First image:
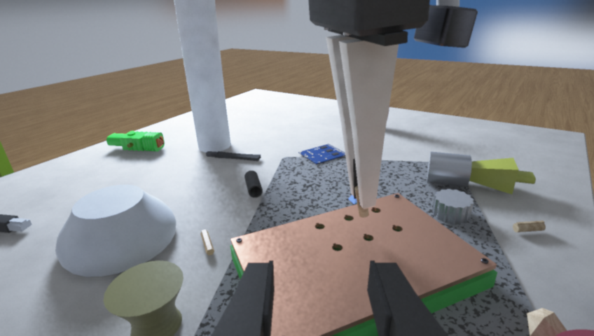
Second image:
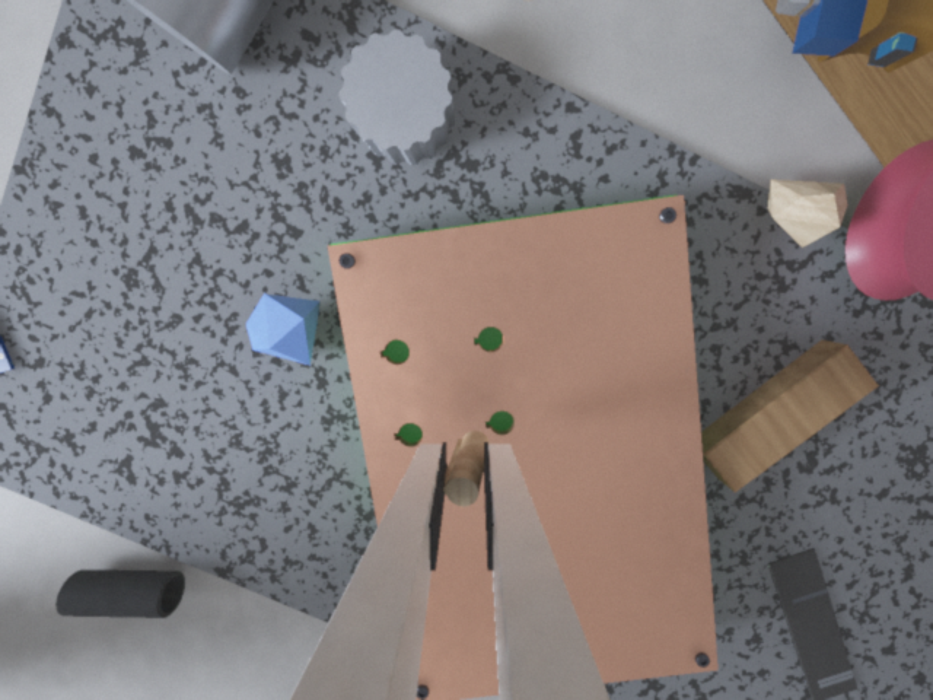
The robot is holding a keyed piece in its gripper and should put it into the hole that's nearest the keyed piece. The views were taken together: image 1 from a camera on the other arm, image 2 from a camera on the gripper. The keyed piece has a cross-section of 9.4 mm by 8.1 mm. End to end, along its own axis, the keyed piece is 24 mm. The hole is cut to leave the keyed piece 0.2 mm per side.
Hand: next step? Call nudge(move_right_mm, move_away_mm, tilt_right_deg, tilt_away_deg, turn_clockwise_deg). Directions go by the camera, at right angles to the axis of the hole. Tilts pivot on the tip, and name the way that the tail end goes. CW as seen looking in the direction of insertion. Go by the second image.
nudge(8.5, 0.0, 8, -7, -8)
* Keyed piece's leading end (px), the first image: (364,214)
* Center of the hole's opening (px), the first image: (368,237)
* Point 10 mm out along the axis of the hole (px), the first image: (369,227)
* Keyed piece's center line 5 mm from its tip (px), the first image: (363,209)
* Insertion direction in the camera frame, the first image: [0.04, 0.90, 0.44]
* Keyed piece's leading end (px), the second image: (476,443)
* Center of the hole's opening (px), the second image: (502,423)
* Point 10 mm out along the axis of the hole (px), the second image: (503,433)
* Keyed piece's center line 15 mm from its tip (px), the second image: (468,471)
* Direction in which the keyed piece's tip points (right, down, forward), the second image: [0.14, -0.26, 0.95]
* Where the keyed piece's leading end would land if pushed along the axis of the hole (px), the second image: (476,424)
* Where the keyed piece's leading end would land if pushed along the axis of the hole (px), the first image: (363,231)
